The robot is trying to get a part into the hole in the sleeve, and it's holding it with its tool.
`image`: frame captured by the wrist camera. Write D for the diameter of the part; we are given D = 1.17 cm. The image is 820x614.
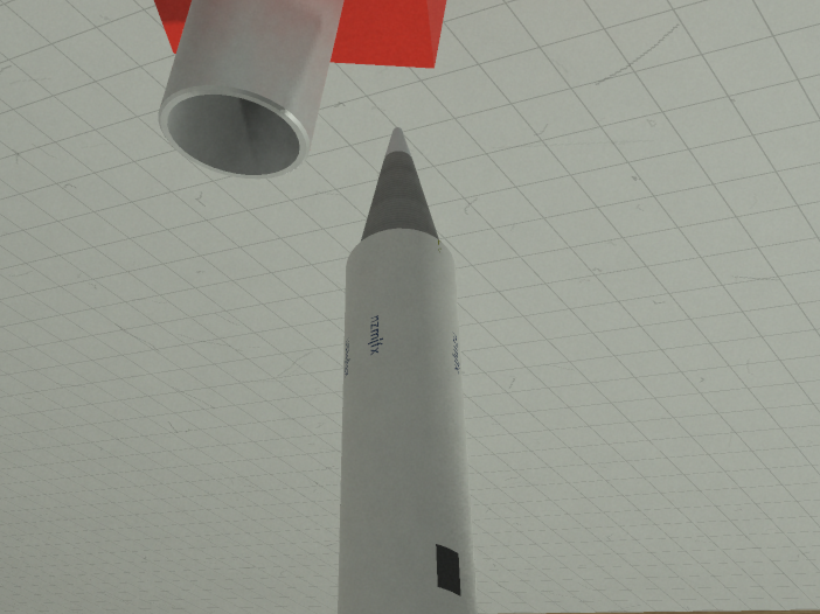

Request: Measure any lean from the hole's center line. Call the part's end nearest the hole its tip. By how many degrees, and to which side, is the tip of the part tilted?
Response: 5.6° to the left
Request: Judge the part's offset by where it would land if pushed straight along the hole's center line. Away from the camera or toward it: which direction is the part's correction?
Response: Away from the camera.
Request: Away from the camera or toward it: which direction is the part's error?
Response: Toward the camera.
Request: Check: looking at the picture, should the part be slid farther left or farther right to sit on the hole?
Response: Farther left
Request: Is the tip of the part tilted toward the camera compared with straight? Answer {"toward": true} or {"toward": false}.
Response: {"toward": false}
